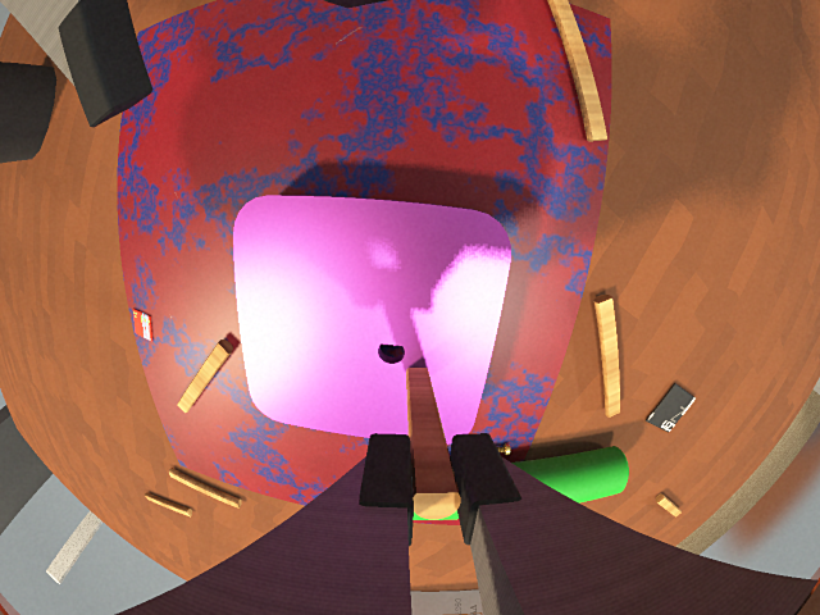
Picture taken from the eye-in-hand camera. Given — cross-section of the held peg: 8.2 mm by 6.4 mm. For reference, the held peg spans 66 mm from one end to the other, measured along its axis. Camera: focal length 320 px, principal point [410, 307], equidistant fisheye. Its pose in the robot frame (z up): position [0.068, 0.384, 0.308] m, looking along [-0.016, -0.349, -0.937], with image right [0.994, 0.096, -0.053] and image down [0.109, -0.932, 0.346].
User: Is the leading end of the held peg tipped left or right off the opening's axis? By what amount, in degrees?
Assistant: Left, 3°
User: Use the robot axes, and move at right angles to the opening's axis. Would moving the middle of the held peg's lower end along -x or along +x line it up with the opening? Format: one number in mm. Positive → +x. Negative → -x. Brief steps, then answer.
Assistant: Move right ≈ -10.1 mm, along [1.00, -0.03, 0.00]
Move to the far side ≈ -6.8 mm, along [-0.03, -1.00, 0.00]
x: -10.1 × 1.0 + -6.8 × -0.03 = -9.9 mm
Final answer: -9.9
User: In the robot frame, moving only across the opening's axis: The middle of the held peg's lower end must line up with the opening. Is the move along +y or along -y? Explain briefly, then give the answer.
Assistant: Move right ≈ -10.1 mm, along [1.00, -0.03, 0.00]
Move to the far side ≈ -6.8 mm, along [-0.03, -1.00, 0.00]
y: -10.1 × -0.03 + -6.8 × -1.0 = 7.1 mm
Final answer: +y
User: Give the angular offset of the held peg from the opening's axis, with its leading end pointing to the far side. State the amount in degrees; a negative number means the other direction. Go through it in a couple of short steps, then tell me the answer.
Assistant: Leading end at [417, 374]
50 mm back along its center line: [429, 453]
If it were straight, that would be at [410, 488]
The difference has a component of 32.3 px to the near side
At about 2.91 px/mm, that's 32.3 / 2.91 = 11.1 mm
Its rear end leans asin(11.1 / 50) = 13° that way, so its leading end points to the far side
Final answer: 13
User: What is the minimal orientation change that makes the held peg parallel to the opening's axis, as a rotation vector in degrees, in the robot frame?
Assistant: [13, -3, 0]
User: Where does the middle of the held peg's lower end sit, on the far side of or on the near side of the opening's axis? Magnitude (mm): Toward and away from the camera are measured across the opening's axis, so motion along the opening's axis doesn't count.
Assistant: Far side, 6.8 mm
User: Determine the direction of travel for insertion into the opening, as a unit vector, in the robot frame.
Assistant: [0.00, 0.00, -1.00]
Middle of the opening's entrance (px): [391, 352]
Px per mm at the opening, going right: 2.9
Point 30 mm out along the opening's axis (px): [379, 405]
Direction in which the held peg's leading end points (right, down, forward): [-0.03, -0.14, 0.99]
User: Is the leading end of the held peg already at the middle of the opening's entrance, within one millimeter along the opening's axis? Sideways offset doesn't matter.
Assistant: Yes
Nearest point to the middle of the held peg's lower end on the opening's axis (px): [390, 353]
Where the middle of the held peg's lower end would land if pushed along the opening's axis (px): [417, 372]
